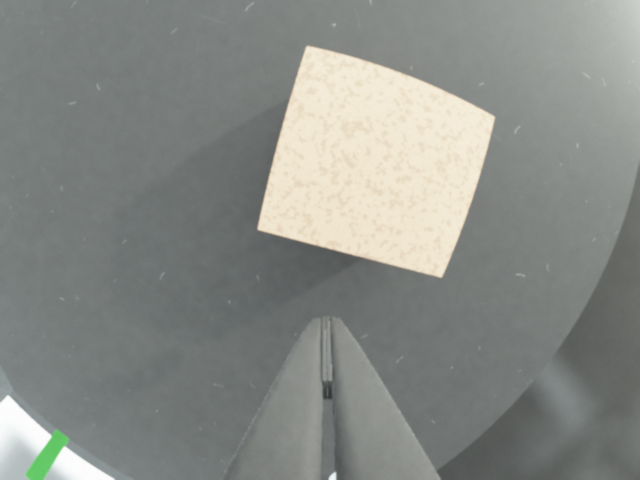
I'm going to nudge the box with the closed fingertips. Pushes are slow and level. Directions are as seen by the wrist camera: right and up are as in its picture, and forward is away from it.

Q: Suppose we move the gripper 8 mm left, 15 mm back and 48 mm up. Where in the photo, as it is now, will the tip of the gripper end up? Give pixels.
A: [301, 189]

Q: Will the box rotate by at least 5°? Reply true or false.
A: true
